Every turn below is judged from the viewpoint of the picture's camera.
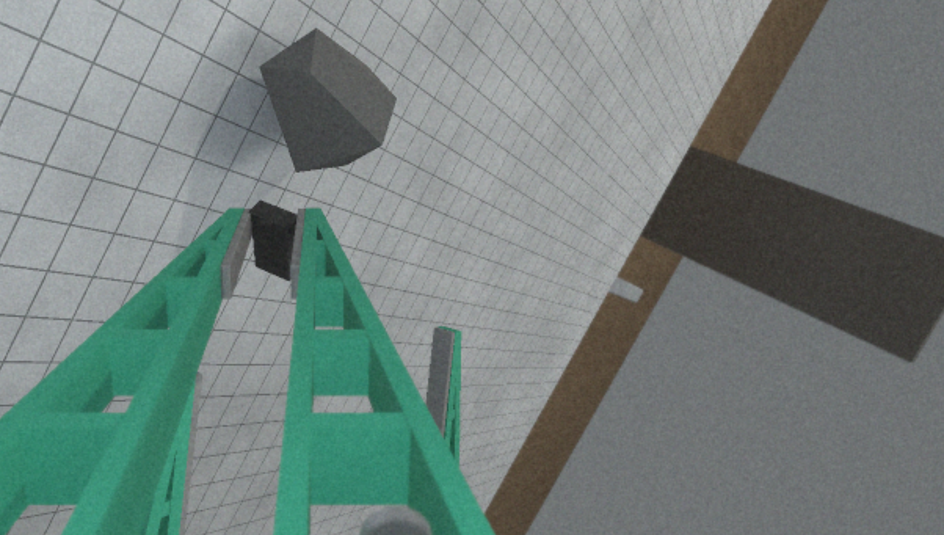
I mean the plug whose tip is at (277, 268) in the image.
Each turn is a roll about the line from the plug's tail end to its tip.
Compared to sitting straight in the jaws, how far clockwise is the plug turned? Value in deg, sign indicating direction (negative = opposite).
30
